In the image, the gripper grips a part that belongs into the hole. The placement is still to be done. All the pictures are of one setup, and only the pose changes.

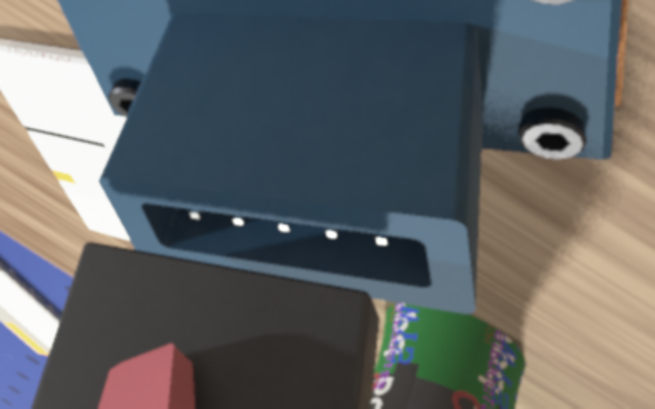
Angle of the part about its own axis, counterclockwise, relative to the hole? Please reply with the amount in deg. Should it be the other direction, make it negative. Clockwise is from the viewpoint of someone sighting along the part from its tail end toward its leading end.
-2
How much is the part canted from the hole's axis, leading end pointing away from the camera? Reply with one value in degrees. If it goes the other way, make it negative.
-11
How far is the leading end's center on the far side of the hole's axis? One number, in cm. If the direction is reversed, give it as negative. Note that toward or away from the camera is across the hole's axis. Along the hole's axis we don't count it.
-0.07
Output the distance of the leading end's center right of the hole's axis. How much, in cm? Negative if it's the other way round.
-0.35
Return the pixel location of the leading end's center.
(227, 276)
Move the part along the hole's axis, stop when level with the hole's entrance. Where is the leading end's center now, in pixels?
(241, 227)

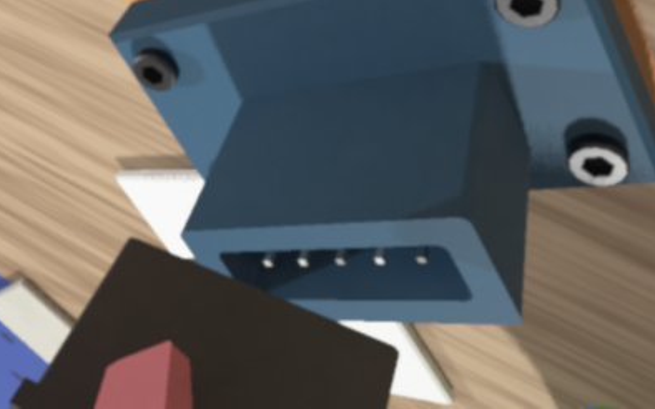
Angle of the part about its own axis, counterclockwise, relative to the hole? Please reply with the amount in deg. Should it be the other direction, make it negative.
-31
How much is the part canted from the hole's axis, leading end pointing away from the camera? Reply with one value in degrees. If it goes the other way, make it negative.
+4
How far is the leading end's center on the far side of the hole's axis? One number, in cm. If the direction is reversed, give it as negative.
-0.58
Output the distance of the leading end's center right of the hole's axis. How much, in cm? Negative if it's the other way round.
-0.59
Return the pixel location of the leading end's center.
(254, 311)
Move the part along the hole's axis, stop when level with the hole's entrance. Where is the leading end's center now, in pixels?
(287, 215)
